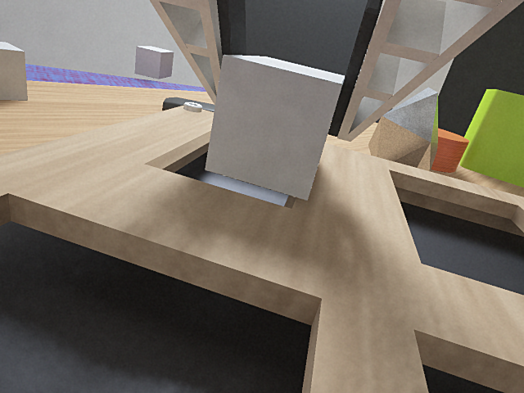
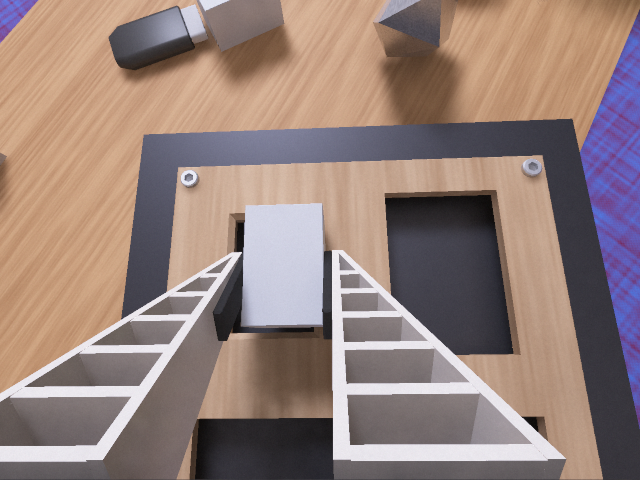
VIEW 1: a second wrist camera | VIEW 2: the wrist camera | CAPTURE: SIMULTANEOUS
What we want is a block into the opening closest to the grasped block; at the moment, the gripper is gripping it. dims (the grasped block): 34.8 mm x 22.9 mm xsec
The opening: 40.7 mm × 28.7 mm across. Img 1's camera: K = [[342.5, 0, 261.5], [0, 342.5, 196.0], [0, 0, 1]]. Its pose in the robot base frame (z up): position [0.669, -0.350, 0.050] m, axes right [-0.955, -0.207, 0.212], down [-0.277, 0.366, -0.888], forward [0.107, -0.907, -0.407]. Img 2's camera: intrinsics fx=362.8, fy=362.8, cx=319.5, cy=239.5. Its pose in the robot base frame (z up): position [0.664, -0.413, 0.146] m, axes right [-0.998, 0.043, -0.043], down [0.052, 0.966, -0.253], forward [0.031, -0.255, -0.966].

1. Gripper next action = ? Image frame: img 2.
Shift the block 7 mm to the left. Then slide it straight in.
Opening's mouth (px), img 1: (245, 157)
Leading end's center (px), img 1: (272, 163)
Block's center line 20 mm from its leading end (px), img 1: (291, 83)
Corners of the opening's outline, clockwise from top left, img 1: (157, 163), (221, 129), (307, 153), (284, 202)
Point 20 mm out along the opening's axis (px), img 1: (261, 80)
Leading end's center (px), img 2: (292, 275)
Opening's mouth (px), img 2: (272, 272)
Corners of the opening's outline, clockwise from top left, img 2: (234, 218), (312, 216), (313, 332), (228, 333)
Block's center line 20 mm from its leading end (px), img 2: (284, 264)
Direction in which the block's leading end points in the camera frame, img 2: [0.04, 0.25, 0.97]
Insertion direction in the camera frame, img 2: [0.04, 0.25, 0.97]
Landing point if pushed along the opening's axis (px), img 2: (293, 276)
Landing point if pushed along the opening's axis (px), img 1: (271, 167)
